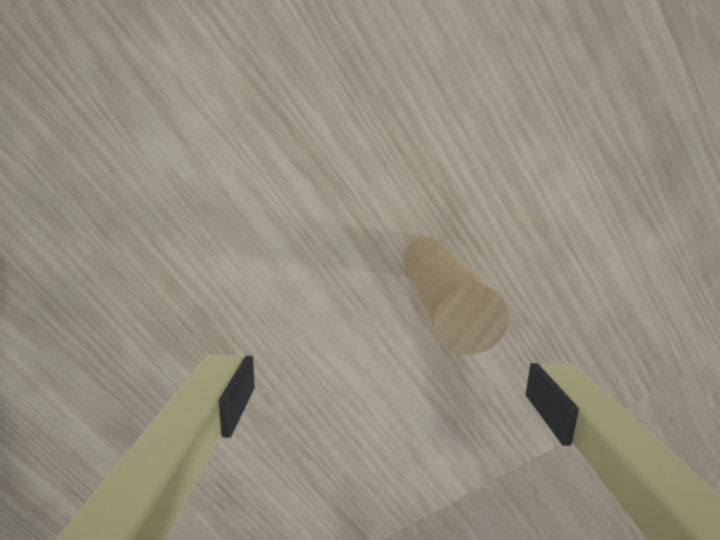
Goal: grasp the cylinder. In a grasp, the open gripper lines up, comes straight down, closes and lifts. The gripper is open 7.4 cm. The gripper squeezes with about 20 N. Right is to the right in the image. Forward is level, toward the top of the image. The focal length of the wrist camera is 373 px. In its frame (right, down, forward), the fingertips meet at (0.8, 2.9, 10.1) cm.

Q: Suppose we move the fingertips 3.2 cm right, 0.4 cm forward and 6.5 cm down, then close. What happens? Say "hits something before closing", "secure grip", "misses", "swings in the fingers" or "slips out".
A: secure grip
